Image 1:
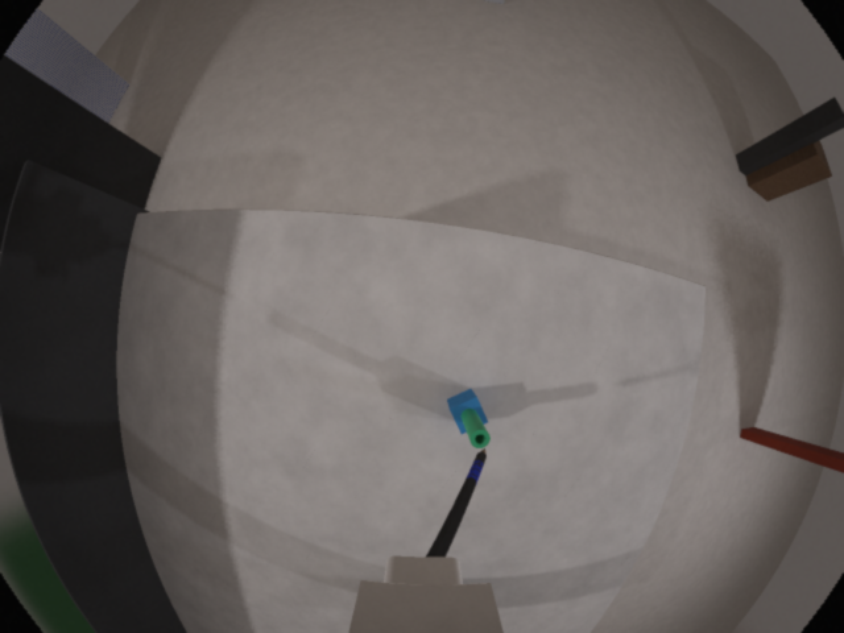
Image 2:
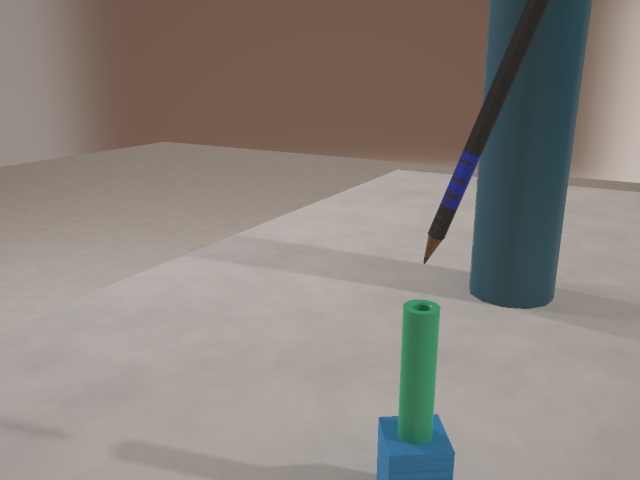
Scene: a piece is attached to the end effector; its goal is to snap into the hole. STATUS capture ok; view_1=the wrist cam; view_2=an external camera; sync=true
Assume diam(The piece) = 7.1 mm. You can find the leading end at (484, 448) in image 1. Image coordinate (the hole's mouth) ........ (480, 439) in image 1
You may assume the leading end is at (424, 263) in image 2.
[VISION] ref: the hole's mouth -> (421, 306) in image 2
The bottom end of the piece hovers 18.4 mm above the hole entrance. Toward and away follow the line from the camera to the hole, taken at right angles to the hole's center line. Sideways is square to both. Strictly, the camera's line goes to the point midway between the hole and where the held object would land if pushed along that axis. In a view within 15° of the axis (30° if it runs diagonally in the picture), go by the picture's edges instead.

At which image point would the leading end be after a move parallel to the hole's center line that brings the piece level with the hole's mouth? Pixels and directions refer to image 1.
(480, 439)
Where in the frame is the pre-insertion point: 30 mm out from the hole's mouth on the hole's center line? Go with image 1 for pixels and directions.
(488, 455)
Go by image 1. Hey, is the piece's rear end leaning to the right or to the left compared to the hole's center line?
Left
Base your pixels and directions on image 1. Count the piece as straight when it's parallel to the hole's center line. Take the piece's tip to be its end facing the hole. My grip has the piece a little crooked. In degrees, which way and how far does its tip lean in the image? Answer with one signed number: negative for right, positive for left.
-18°
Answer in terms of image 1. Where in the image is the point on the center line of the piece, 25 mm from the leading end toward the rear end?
(478, 464)
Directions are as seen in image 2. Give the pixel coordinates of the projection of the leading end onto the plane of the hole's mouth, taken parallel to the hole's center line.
(421, 306)
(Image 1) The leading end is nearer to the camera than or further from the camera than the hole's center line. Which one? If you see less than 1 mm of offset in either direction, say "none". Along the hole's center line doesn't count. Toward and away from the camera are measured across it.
none
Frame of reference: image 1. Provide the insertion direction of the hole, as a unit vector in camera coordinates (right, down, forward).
[0.01, 0.03, 1.00]
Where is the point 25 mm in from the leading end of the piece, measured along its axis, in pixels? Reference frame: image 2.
(448, 206)
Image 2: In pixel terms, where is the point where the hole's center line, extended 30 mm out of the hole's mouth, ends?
(425, 235)
